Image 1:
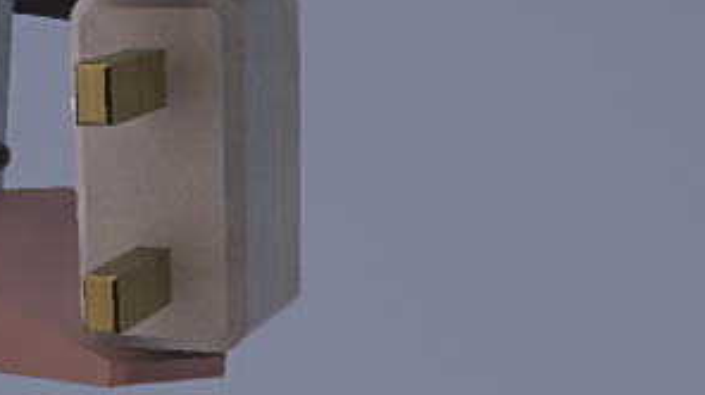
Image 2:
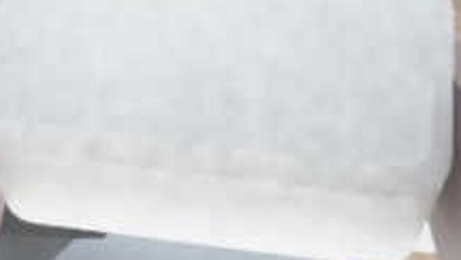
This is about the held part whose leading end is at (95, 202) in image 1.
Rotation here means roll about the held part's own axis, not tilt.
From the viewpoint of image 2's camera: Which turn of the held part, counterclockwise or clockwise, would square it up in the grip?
counterclockwise
